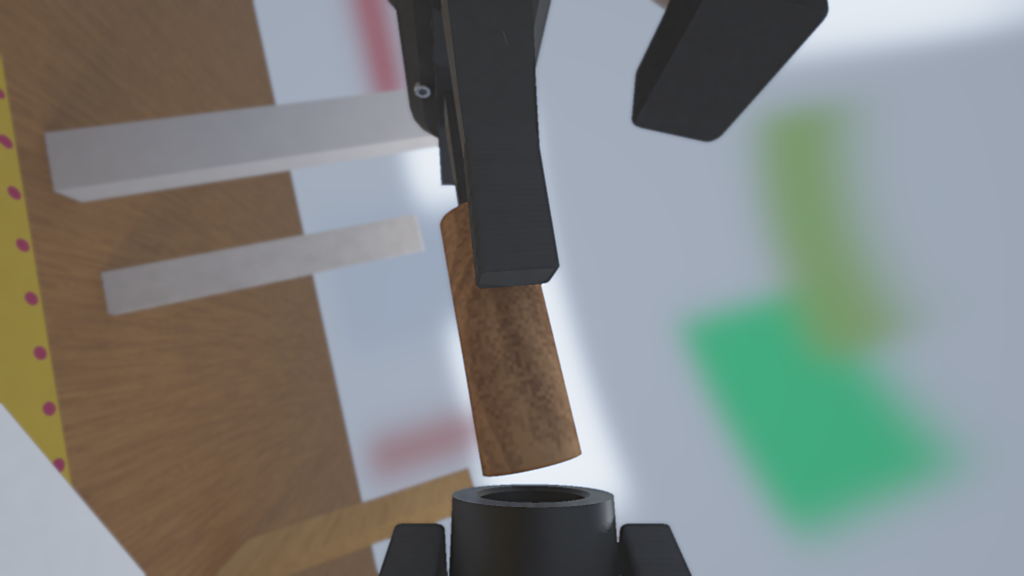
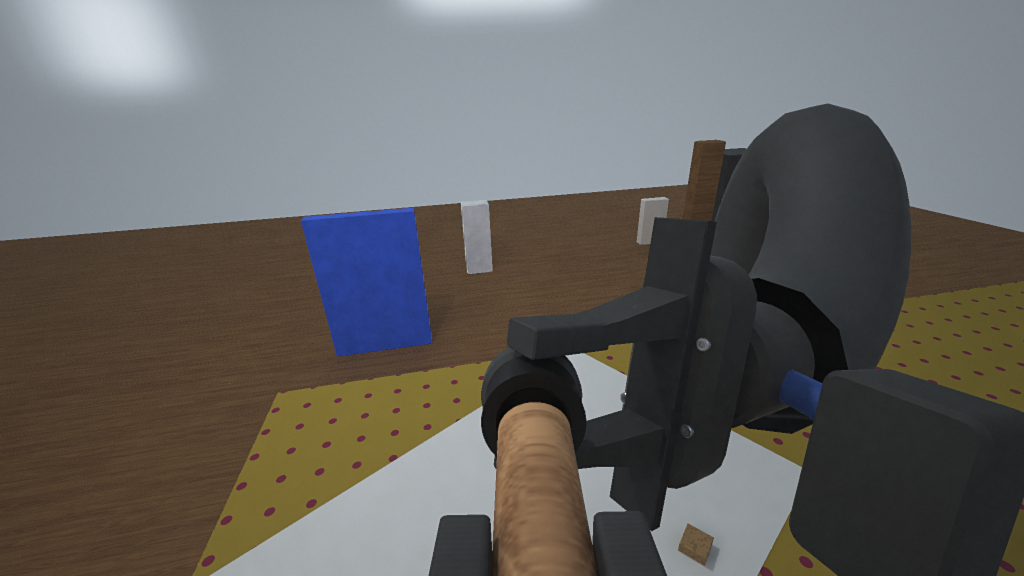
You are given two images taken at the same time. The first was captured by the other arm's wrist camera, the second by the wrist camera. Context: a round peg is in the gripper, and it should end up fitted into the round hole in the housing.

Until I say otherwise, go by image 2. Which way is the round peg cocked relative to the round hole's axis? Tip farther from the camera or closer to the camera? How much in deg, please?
Closer, 12 deg
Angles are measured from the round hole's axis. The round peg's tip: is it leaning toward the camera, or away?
toward
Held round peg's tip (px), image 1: (532, 463)
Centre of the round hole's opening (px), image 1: (532, 493)
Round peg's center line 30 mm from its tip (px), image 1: (500, 310)
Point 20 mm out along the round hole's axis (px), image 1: (530, 380)
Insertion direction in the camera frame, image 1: [0.00, 0.94, -0.33]
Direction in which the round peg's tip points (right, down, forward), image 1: [0.20, 0.93, -0.29]
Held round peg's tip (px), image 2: (534, 432)
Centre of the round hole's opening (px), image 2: (533, 423)
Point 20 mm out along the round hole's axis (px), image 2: (536, 466)
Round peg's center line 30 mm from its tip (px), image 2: (541, 539)
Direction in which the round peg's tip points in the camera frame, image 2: [0.00, -0.37, 0.93]
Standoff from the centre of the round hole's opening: 5 mm
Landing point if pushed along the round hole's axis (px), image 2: (533, 422)
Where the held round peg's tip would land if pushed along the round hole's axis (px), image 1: (532, 493)
